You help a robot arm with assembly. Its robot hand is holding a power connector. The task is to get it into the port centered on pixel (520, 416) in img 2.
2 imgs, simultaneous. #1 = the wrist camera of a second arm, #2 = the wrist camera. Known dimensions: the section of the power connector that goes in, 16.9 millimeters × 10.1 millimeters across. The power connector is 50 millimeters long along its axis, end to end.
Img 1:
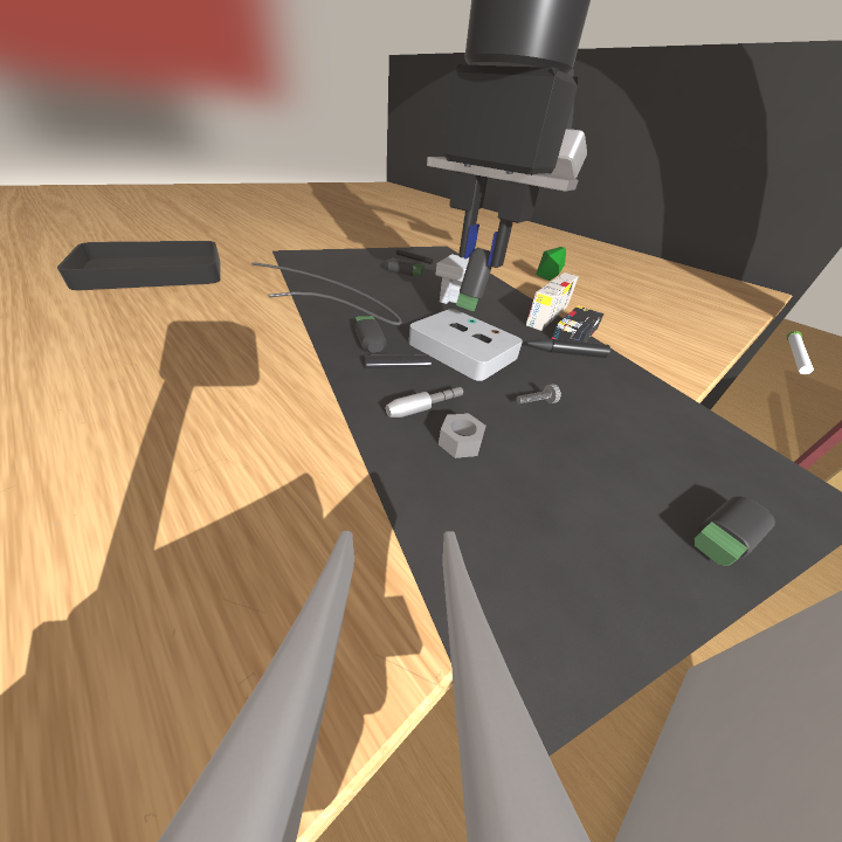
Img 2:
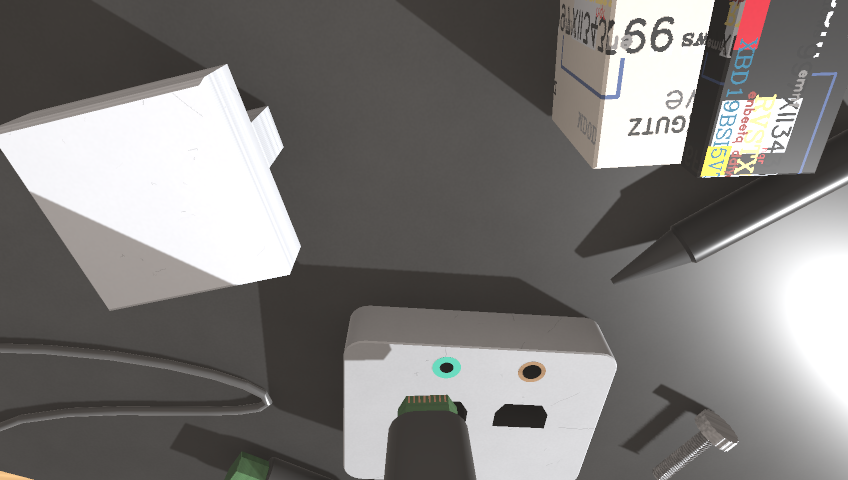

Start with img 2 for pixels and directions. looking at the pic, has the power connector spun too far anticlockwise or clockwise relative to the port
anticlockwise
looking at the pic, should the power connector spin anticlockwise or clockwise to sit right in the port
clockwise
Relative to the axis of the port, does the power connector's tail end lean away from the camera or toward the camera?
toward
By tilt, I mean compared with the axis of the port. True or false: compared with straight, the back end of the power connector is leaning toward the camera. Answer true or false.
true
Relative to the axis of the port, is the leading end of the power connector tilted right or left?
left
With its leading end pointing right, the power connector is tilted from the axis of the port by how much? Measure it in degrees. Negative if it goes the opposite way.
-2
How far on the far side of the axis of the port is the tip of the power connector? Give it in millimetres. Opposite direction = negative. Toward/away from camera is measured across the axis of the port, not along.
-20.7
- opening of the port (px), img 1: (483, 337)
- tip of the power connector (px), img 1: (466, 308)
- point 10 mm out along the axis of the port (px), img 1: (485, 327)
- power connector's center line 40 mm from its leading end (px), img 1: (480, 261)
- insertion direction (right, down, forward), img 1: [-0.09, 0.76, 0.65]
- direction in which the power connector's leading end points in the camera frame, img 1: [-0.26, 0.86, 0.44]
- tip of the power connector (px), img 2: (427, 410)
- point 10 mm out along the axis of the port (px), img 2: (526, 442)
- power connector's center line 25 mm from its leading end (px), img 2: (429, 468)
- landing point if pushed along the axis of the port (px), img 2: (426, 379)
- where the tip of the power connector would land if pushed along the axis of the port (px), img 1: (463, 320)
